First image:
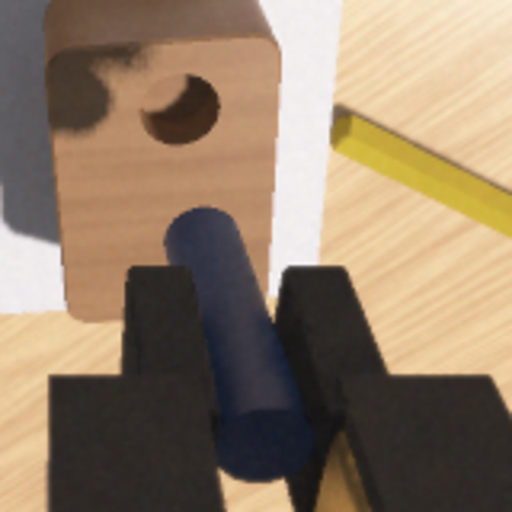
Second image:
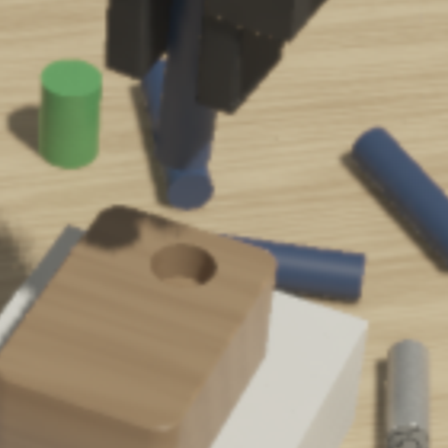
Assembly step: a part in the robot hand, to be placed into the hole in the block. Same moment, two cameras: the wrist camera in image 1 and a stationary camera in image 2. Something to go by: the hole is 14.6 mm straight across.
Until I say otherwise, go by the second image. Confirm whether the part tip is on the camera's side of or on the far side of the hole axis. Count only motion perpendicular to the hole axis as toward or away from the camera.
Camera's side
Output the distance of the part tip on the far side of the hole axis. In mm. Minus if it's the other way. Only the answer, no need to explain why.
-4.5
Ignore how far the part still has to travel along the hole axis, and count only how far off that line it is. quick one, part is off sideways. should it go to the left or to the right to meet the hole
to the right
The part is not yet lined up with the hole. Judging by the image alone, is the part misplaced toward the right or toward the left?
Toward the left
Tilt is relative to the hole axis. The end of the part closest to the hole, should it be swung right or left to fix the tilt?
It should be swung right.
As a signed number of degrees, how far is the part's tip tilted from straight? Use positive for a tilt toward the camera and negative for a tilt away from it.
+3°
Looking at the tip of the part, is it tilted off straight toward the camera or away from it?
Toward
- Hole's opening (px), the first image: [179, 110]
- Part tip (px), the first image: [201, 240]
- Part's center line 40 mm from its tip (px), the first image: [250, 402]
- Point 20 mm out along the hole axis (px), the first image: [193, 166]
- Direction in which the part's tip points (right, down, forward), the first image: [-0.02, -0.53, 0.85]
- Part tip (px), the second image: [182, 153]
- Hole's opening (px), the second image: [183, 265]
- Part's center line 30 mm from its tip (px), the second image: [199, 30]
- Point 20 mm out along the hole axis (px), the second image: [189, 194]
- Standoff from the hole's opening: 34.3 mm
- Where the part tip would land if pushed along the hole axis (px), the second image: [172, 278]
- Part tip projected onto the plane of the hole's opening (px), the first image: [177, 134]
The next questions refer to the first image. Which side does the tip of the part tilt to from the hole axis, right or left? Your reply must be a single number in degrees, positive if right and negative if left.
-2
